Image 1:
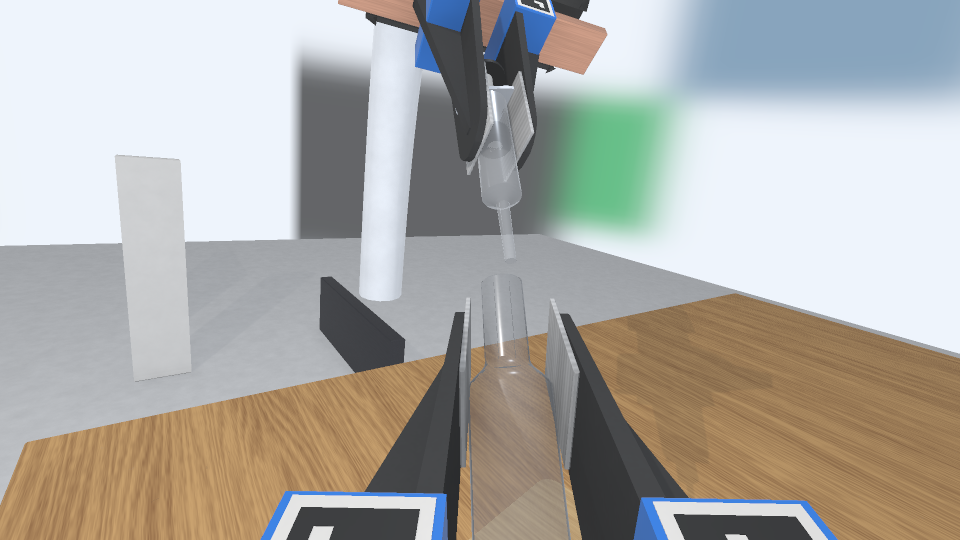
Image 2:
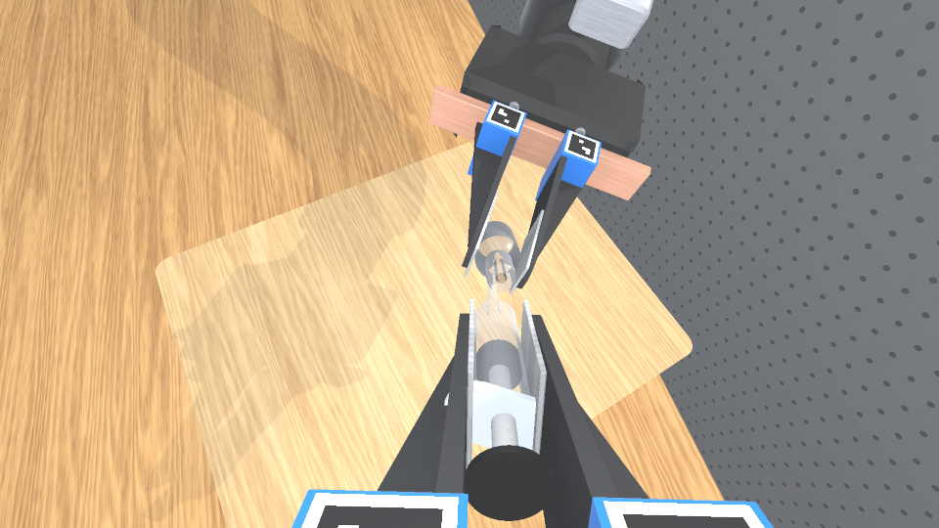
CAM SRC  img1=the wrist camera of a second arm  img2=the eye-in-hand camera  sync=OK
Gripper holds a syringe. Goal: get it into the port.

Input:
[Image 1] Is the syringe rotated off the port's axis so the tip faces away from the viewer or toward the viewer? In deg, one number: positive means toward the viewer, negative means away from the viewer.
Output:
4
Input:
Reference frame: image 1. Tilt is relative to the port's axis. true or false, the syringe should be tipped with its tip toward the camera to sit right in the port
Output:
false
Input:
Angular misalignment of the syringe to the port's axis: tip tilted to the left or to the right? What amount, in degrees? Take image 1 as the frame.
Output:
right, 2°
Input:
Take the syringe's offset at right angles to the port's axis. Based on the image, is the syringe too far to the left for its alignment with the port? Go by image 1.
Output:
No
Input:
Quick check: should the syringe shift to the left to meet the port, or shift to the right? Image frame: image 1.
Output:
It should shift to the left.
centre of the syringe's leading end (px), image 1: (510,261)
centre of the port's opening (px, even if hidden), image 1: (501,282)
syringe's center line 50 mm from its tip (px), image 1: (493,136)
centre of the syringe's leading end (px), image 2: (491,286)
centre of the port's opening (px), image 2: (501,278)
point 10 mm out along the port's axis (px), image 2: (502,287)
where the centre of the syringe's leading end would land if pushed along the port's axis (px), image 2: (491,280)
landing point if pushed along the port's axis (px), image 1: (512,284)
